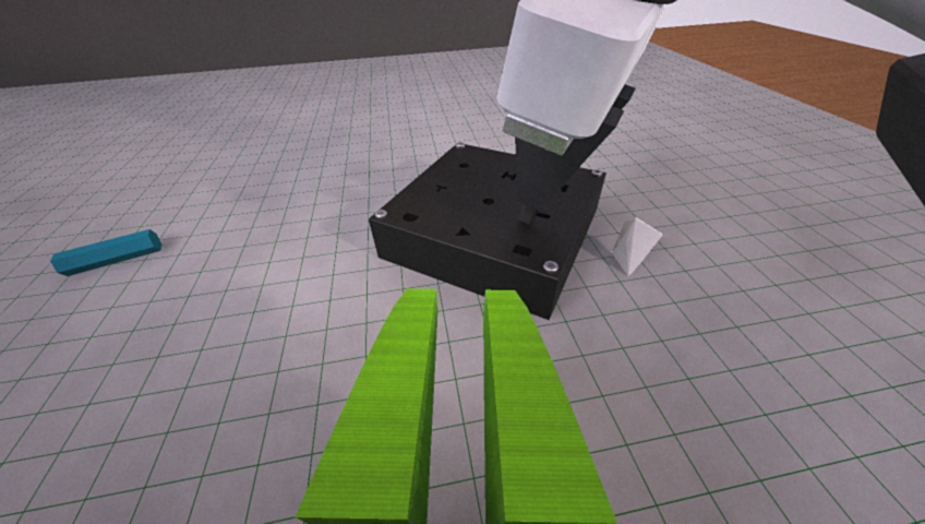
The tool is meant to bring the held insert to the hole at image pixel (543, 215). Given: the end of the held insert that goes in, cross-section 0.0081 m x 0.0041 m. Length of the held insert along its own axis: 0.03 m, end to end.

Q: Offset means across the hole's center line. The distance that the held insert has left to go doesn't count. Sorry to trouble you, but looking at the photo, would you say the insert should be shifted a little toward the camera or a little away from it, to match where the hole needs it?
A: away
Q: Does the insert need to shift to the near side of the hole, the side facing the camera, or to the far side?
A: far
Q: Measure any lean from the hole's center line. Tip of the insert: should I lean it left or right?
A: Right.
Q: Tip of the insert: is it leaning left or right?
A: Left.
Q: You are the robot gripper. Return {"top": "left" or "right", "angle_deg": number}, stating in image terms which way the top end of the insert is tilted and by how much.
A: {"top": "right", "angle_deg": 17}
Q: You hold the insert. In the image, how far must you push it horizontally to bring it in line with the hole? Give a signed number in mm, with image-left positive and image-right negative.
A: -9.6 mm
